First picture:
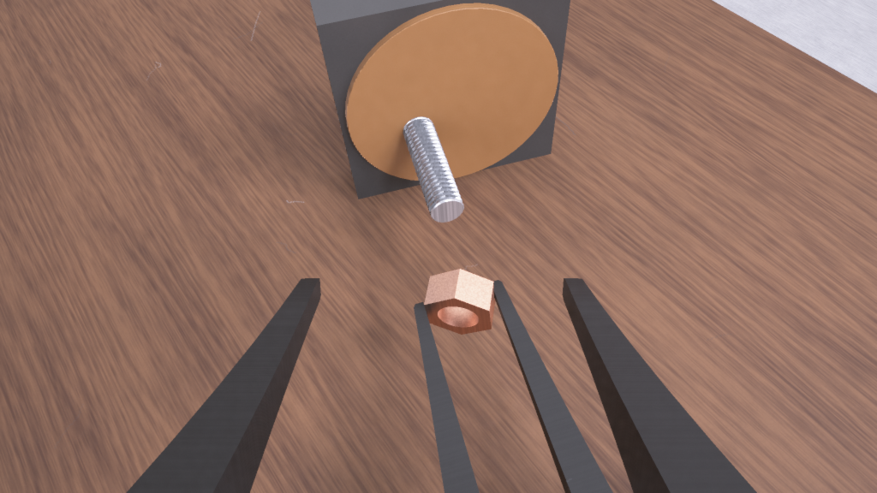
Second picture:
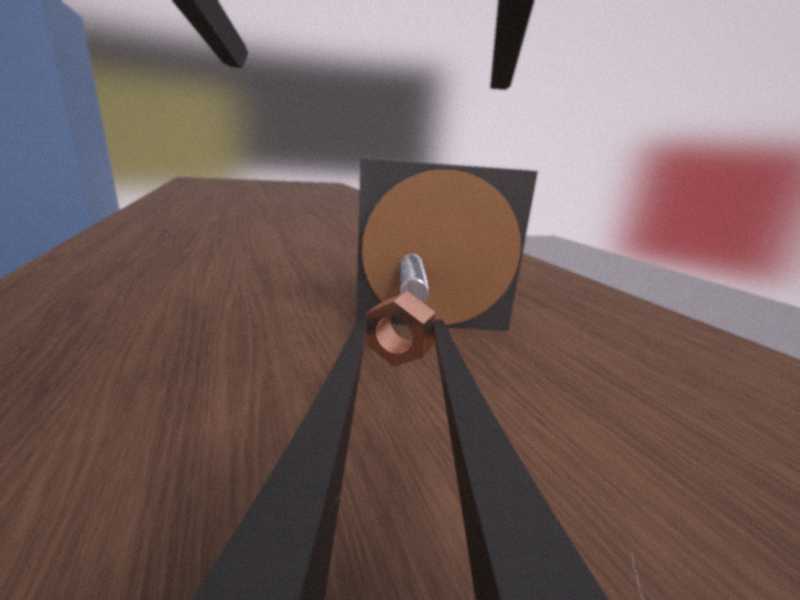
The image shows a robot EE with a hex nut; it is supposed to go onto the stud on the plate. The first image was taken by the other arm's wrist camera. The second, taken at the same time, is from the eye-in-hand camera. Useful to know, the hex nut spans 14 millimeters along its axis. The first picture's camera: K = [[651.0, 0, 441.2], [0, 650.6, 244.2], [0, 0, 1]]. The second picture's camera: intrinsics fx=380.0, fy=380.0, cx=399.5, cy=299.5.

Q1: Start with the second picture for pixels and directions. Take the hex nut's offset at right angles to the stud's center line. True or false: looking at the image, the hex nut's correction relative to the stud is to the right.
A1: True
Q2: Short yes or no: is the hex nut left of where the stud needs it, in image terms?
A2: Yes
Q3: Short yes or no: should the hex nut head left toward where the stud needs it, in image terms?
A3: No
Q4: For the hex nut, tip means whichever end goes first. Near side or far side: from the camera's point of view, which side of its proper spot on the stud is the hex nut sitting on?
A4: Near side
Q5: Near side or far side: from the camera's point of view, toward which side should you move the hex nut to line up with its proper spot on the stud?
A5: Far side
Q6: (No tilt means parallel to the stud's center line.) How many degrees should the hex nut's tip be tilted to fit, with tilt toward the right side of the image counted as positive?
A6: -24.6°
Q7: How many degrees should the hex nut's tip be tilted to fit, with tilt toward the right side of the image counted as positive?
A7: -24.6°
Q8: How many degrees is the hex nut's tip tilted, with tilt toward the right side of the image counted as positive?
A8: 24.6°
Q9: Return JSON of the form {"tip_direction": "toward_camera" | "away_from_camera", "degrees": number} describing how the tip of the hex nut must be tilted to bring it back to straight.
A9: {"tip_direction": "toward_camera", "degrees": 3.2}
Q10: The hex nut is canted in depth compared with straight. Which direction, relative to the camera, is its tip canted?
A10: Away from the camera
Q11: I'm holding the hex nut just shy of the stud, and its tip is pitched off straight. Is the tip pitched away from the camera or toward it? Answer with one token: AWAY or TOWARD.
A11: AWAY
